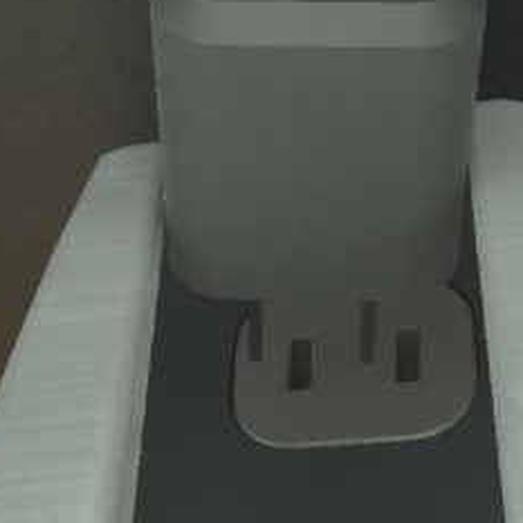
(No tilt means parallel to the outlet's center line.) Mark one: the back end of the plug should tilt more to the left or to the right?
left
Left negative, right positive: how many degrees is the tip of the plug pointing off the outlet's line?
-10.4°
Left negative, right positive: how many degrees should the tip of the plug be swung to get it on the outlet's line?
10.4°
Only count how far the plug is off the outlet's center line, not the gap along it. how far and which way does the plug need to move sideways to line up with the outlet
4 mm right
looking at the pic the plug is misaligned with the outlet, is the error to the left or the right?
to the left
